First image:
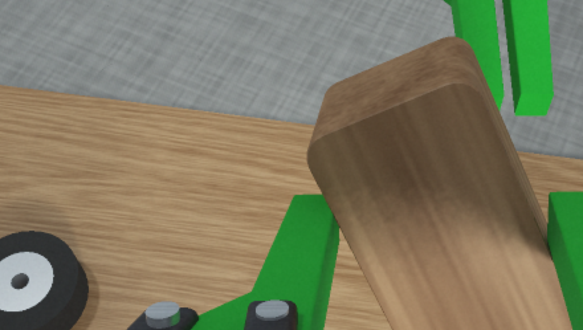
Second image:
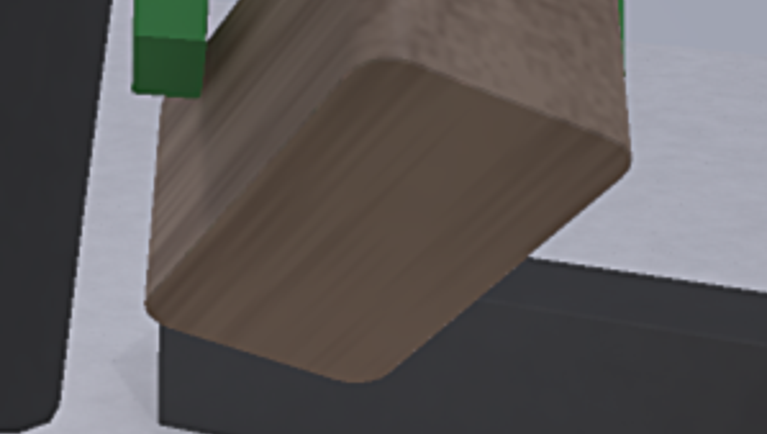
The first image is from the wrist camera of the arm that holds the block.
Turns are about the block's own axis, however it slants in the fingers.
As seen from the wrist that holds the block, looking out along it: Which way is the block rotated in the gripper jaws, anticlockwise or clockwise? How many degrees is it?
23° anticlockwise

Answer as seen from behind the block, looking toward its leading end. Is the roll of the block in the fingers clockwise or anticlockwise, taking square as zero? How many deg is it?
23° anticlockwise

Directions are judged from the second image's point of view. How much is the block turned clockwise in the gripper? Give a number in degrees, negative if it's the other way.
23
